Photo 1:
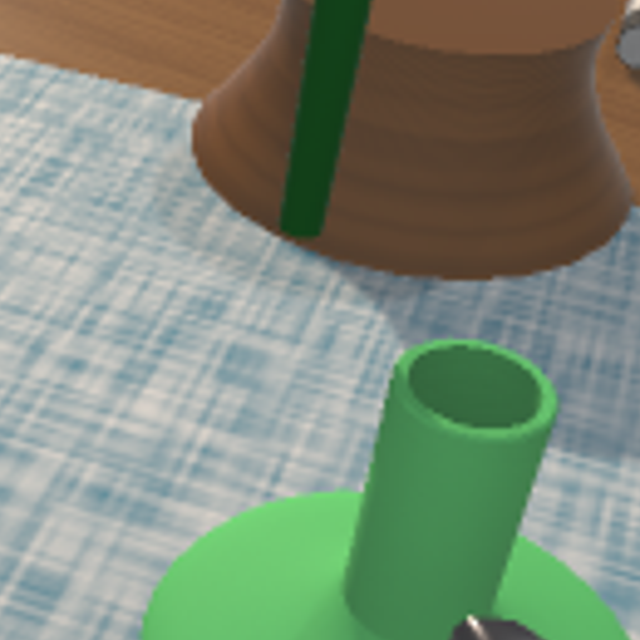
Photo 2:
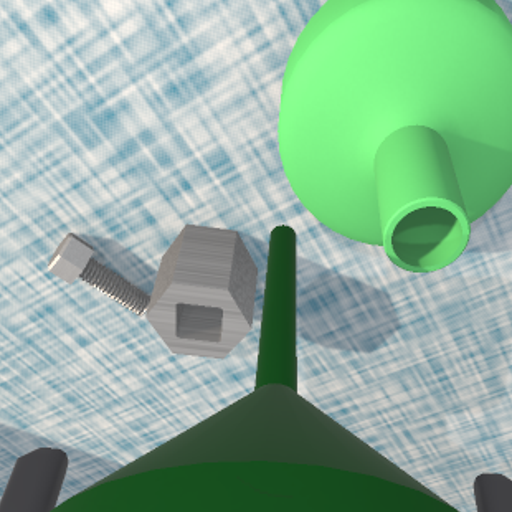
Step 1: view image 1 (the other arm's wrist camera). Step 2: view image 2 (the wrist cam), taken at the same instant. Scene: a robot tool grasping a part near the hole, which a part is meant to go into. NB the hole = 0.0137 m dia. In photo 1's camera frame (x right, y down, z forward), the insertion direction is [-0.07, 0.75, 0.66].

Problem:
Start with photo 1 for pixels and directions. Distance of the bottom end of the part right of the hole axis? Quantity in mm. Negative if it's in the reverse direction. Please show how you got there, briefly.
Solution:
Tip at (300, 226), hole at (475, 386)
Gap along the axis ≈ 3.5 mm
Pushed straight in, it lands at (296, 252)
Its miss has a component of 203.2 px left
Scale that way ≈ 9.45 px/mm
Offset = 203.2 / 9.45 = 21.5 mm
So: -21.5

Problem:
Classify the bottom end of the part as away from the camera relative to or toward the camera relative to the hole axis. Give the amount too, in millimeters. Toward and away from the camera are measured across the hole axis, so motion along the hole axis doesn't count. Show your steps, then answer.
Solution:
Photo 1: tip at (300, 226), hole at (475, 386)
Photo 2: tip at (283, 236), hole at (426, 238)
Let g be the gap along the axis, d the offset away from photo 1's camera, and s the offset to the right in photo 1
s ≈ -21.5 mm
In photo 1 it looks 12.3 mm out along the axis: 0.81 g + 0.58 d + 0.05 s = 12.3
In photo 2 it looks -6.9 mm out along the axis: 0.56 g - 0.79 d - 0.25 s = -6.9
Solving: g = 3.6 mm, d = 18.1 mm
So: Away, 18.1 mm
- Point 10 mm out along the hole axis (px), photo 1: (497, 305)
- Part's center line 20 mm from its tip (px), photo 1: (331, 60)
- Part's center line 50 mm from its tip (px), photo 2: (273, 439)
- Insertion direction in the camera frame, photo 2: [0.01, -0.74, 0.67]
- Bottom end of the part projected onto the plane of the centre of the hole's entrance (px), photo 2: (283, 226)

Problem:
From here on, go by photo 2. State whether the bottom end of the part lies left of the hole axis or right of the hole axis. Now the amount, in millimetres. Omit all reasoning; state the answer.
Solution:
Left, 27.4 mm
